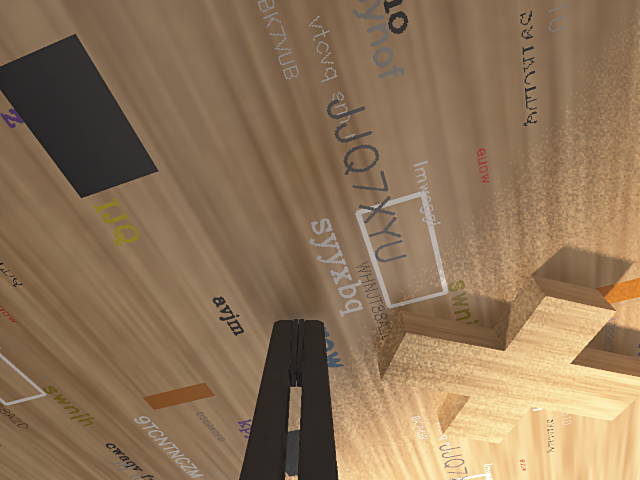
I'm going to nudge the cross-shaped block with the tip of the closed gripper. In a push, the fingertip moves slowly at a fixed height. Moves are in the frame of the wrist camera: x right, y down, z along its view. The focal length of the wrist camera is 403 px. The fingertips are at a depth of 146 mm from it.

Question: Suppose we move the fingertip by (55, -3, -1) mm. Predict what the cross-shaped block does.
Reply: It slides, and turns clockwise by about 15° (seen from above).
